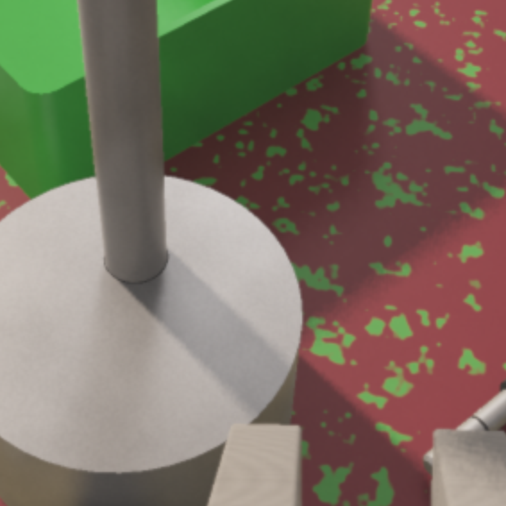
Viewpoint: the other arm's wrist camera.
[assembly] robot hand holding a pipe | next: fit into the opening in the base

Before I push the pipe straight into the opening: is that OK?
Yes. It's lined up and straight, so guide it straight in.
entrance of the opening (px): (136, 256)
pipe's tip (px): (135, 256)
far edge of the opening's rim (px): (134, 231)
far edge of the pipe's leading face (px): (134, 231)
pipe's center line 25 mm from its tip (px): (130, 187)
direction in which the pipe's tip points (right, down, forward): [-0.03, 0.68, 0.73]
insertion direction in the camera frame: [-0.03, 0.69, 0.73]
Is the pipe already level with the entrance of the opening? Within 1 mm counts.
yes
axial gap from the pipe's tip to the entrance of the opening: 0.2 mm
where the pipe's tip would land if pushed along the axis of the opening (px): (135, 257)
